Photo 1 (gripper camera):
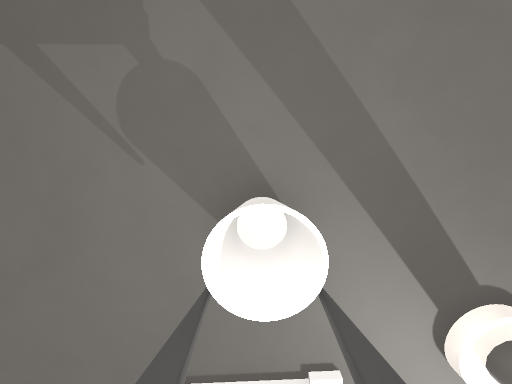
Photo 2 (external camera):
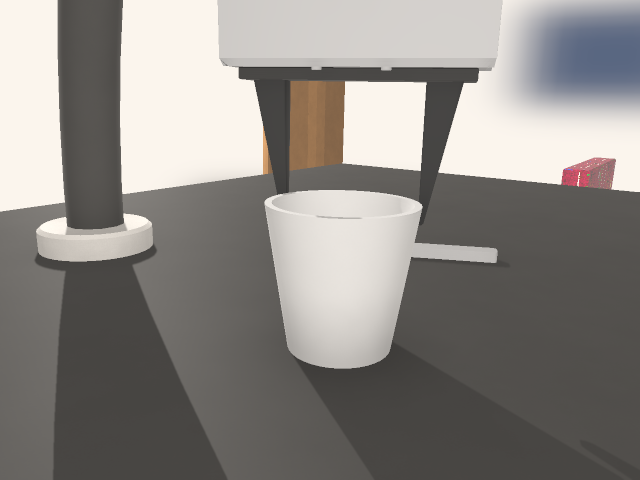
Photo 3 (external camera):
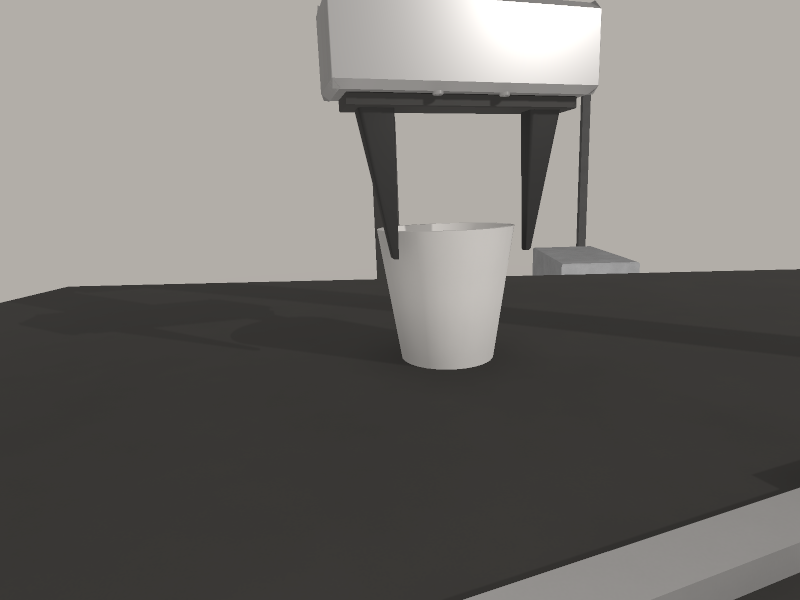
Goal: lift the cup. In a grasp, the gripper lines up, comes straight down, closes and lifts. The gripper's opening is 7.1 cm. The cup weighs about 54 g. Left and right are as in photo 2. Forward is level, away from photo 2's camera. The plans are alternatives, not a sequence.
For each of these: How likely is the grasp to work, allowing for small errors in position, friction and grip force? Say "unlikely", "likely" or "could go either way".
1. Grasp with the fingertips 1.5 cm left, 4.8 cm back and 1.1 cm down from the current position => unlikely
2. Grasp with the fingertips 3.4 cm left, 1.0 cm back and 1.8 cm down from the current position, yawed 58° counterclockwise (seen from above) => unlikely
